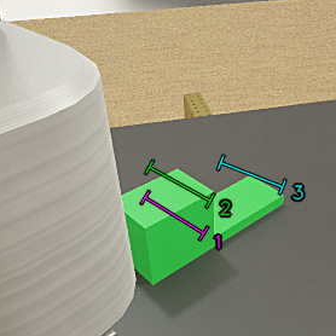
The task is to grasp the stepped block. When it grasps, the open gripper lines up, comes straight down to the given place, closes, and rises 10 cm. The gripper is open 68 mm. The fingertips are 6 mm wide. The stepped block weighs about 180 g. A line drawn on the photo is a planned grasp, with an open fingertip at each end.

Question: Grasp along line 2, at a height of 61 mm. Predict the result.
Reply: The fingers miss it, and close on air.
